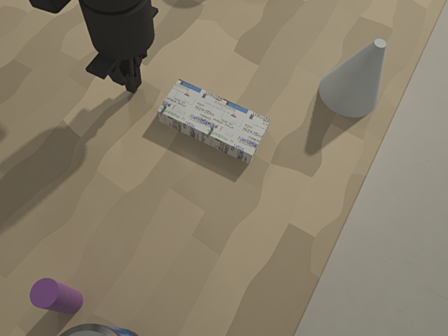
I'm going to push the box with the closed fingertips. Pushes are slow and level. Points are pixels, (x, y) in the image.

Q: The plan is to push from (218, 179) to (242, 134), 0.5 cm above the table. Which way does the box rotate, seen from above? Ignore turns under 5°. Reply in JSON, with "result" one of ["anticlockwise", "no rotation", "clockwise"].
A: {"result": "anticlockwise"}

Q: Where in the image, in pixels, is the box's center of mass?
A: (213, 120)

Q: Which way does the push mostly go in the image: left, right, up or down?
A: up
